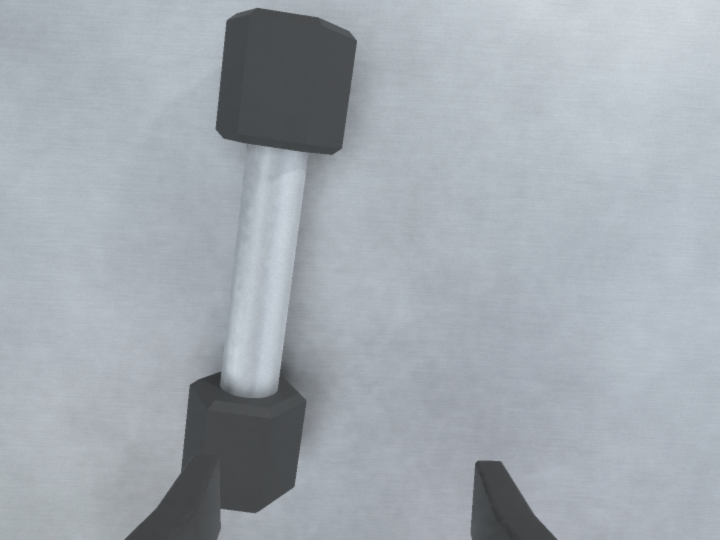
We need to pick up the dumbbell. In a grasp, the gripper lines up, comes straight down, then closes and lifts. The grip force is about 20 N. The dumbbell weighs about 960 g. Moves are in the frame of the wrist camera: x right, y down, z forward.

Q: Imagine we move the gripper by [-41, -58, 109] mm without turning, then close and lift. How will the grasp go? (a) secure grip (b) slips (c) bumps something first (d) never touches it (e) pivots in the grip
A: a

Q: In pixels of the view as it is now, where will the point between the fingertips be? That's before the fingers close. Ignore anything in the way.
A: [254, 263]
